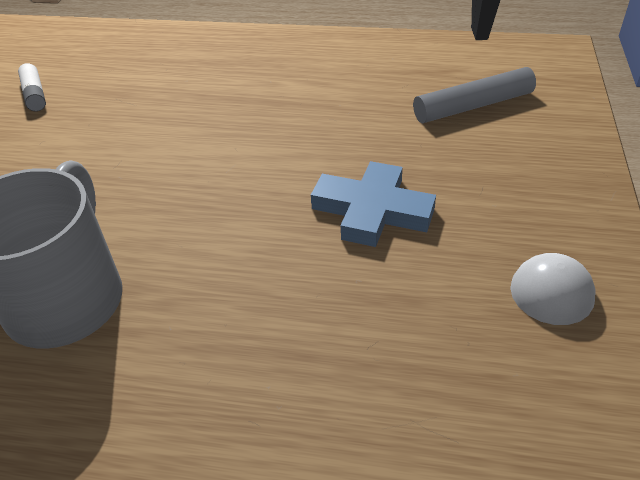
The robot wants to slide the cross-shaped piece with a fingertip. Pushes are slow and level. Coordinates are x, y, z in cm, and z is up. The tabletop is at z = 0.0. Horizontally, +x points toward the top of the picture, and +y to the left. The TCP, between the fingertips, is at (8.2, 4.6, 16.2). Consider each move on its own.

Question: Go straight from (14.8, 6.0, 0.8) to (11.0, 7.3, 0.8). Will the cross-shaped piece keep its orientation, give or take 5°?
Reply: No.

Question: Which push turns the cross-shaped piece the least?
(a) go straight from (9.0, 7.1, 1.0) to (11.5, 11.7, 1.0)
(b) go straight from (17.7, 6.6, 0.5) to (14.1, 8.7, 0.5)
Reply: (b)

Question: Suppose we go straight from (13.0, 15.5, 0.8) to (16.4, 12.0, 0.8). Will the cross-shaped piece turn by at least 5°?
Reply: Yes.

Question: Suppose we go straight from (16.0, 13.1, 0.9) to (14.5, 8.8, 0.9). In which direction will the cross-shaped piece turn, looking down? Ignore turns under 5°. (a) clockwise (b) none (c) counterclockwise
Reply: a

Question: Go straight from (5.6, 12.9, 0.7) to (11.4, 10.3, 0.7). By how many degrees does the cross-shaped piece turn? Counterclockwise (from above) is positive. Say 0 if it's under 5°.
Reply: 0

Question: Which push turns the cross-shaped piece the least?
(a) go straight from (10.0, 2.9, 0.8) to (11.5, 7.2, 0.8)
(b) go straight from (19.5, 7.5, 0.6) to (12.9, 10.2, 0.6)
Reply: (a)

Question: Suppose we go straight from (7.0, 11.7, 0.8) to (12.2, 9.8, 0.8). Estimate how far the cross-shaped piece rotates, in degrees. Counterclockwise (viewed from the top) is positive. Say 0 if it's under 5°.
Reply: 0

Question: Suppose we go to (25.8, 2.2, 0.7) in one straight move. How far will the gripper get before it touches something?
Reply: About 21.2 cm

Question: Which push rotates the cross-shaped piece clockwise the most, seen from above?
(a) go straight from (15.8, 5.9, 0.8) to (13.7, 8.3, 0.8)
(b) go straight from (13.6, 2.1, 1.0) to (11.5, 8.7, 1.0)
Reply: (b)

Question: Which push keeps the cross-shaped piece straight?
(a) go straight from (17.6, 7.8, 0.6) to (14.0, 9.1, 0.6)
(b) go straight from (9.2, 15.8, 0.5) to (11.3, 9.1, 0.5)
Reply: (a)

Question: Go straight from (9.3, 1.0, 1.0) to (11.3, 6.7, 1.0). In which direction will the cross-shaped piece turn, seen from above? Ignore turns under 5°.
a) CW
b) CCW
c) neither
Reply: c

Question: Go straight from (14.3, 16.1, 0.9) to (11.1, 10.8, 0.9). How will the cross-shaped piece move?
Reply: It slides, and turns counterclockwise by about 25° (seen from above).

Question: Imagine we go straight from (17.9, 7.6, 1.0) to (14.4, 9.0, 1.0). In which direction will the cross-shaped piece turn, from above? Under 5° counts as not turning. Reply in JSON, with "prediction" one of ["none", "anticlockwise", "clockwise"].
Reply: {"prediction": "none"}
